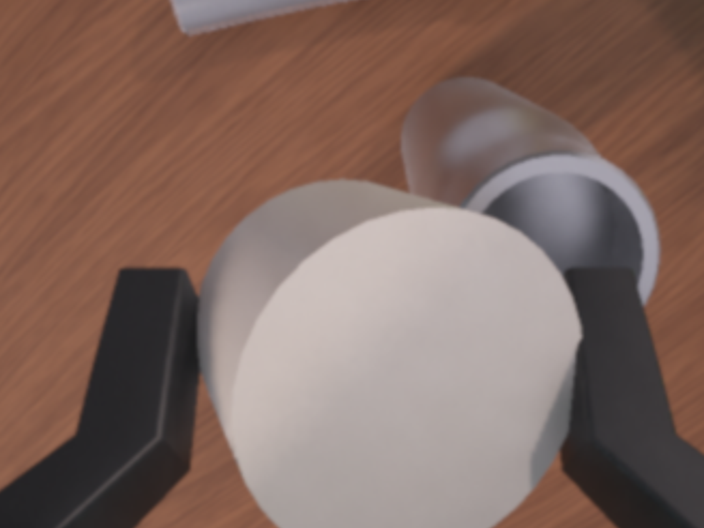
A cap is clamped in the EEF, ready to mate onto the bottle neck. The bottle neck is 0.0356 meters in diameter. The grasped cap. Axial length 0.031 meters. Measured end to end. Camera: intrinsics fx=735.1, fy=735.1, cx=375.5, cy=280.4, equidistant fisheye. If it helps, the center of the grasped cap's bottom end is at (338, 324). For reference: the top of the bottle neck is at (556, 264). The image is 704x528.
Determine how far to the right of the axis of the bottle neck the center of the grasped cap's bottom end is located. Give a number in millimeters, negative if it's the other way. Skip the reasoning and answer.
-34
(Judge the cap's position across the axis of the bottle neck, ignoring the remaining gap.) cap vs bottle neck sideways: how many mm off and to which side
34 mm, left
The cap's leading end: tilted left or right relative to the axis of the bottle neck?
left
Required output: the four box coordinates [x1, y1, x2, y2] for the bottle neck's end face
[448, 156, 657, 362]
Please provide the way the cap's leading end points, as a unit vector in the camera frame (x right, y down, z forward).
[-0.35, -0.22, 0.91]
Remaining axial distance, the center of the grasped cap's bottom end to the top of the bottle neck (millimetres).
8 mm
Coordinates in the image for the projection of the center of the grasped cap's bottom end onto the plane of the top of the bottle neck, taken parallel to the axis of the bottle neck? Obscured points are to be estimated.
(340, 304)
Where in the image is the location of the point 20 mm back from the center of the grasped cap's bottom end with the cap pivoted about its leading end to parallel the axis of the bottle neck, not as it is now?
(330, 389)
